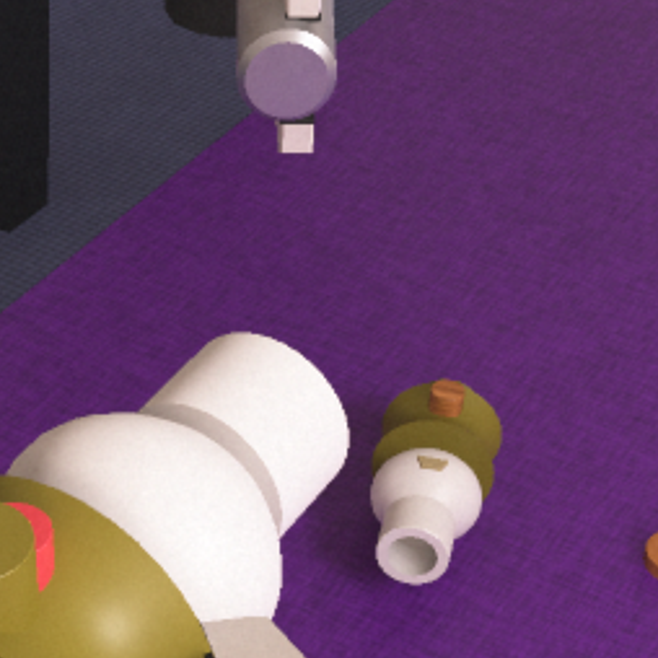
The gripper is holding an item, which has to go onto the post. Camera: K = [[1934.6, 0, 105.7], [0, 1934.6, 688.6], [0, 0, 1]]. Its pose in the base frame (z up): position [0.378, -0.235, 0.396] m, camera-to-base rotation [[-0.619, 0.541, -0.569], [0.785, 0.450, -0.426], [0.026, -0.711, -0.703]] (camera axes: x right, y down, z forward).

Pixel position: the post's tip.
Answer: (286, 80)
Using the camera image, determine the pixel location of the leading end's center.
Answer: (268, 412)
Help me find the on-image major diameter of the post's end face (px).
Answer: 84
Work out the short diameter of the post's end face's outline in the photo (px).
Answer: 75
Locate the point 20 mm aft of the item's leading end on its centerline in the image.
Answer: (178, 506)
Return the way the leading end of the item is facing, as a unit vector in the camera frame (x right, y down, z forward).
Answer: [0.56, -0.62, 0.56]
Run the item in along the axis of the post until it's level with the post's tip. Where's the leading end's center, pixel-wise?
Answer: (265, 86)
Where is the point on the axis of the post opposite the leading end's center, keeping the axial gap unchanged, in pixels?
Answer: (294, 406)
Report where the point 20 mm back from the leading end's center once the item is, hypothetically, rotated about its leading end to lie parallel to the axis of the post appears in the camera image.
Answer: (270, 525)
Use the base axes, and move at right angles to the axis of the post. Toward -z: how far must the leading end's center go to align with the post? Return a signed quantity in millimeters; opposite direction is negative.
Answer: -1.1
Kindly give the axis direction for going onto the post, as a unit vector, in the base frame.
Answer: [-0.81, -0.58, 0.04]
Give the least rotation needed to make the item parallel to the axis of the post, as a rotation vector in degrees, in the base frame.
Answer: [2, 0, 31]
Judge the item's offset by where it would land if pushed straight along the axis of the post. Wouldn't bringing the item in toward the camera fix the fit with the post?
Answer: Yes
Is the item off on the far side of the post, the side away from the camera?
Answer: Yes
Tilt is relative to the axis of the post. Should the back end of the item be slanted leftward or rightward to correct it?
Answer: It should be slanted rightward.
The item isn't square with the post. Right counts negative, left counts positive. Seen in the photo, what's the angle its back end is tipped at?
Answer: 31°
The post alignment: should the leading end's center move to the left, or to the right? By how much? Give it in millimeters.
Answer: 3.1 mm right
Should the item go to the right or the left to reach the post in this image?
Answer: The right
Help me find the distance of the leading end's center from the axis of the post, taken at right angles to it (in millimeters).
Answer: 3.2
